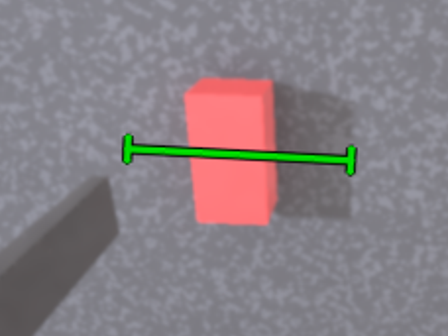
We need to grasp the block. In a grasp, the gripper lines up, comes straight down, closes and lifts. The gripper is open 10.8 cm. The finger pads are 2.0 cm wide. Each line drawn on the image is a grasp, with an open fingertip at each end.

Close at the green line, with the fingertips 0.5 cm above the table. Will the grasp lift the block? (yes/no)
yes
